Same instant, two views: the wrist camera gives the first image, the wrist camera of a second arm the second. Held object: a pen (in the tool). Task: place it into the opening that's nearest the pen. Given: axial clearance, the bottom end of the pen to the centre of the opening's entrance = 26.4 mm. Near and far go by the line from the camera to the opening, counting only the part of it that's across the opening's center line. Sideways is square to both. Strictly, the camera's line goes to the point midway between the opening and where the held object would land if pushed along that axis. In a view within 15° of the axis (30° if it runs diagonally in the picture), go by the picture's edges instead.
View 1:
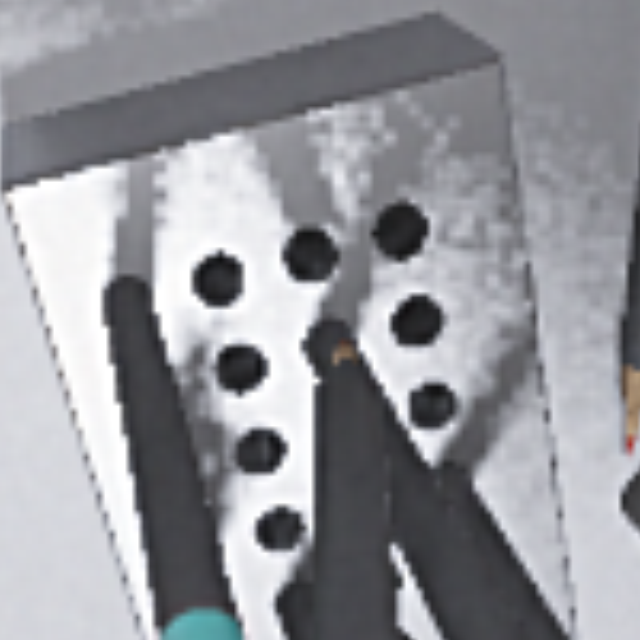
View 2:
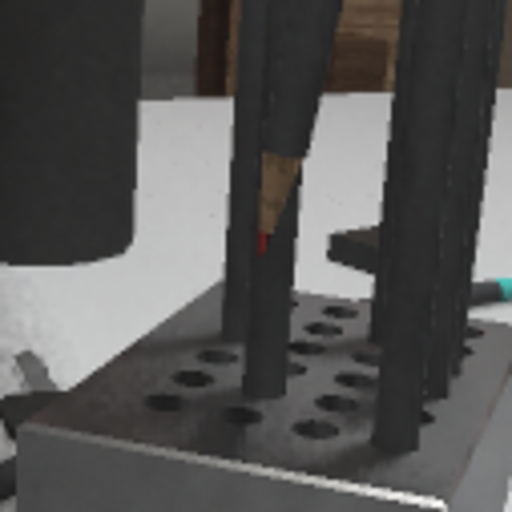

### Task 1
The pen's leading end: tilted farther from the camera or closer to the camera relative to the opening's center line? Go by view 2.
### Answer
Farther

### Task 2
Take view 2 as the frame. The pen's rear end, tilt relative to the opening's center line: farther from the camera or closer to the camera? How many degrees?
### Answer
Closer, 4°

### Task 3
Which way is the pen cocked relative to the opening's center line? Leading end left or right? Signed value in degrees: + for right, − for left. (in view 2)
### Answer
-8
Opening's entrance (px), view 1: (310, 256)
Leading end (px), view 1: (344, 340)
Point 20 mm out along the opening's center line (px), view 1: (335, 298)
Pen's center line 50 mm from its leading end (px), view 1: (352, 507)
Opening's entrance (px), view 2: (239, 415)
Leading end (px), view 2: (259, 256)
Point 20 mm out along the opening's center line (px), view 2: (247, 299)
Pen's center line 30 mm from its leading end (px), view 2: (302, 70)
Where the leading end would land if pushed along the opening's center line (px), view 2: (249, 409)
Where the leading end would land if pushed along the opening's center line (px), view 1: (310, 280)
